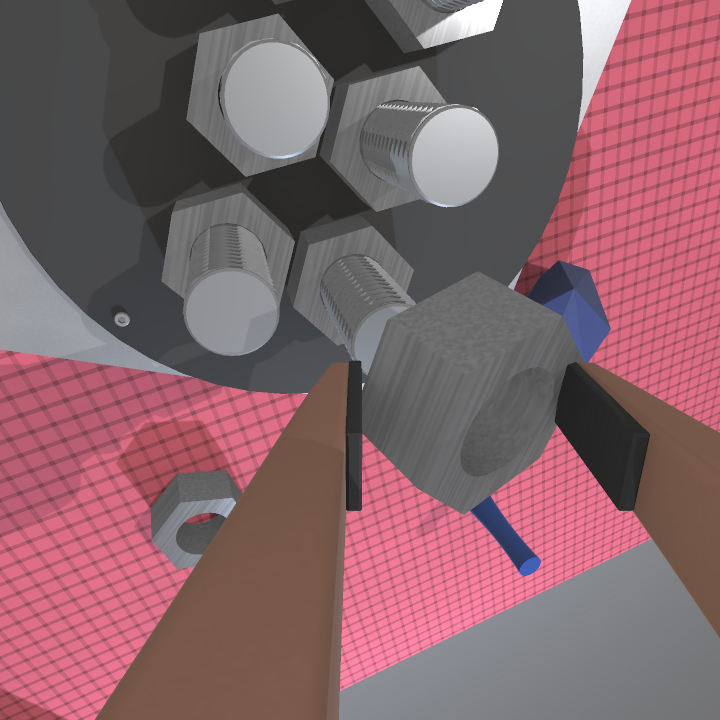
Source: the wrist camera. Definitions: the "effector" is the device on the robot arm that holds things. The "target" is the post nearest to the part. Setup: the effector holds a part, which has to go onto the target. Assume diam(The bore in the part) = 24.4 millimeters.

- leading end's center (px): (436, 369)
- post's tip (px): (393, 344)
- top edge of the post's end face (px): (394, 306)
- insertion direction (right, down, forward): [-0.23, -0.43, 0.87]
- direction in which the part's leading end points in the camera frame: [-0.57, -0.49, 0.66]
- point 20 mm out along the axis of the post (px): (417, 378)
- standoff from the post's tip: 32.7 mm
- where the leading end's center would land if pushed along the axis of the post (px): (392, 314)
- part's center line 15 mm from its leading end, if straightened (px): (464, 404)
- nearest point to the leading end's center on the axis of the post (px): (435, 404)

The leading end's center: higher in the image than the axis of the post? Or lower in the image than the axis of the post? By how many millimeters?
8.8 mm higher

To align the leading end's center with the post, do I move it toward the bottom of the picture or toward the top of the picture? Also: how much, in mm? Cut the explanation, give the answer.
8.8 mm down

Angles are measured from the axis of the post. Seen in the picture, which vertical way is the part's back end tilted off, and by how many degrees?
Down, 8°

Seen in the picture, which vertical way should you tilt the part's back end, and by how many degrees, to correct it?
Up, 8°

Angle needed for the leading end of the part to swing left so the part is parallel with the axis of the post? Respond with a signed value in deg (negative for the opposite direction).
-22

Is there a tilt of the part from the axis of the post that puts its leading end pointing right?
no
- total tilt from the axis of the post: 24°
